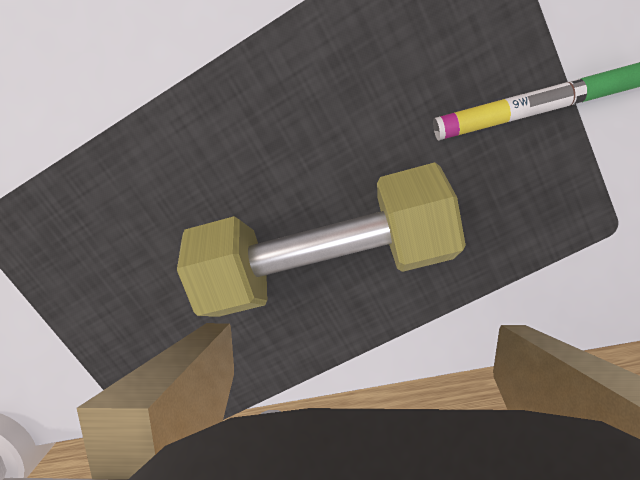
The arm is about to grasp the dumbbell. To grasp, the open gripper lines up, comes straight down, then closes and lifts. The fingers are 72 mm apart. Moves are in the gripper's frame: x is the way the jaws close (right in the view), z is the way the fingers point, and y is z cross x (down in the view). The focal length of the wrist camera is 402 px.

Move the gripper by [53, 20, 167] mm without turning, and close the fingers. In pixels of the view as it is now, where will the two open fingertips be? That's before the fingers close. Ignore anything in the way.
[366, 239] and [472, 239]

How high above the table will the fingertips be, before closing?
44 mm

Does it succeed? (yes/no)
no

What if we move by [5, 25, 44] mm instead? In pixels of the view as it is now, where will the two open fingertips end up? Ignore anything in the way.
[275, 343] and [457, 344]

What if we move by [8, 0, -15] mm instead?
[252, 381] and [554, 384]

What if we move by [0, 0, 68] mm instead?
[267, 262] and [433, 262]

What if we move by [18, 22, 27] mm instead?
[304, 360] and [508, 362]
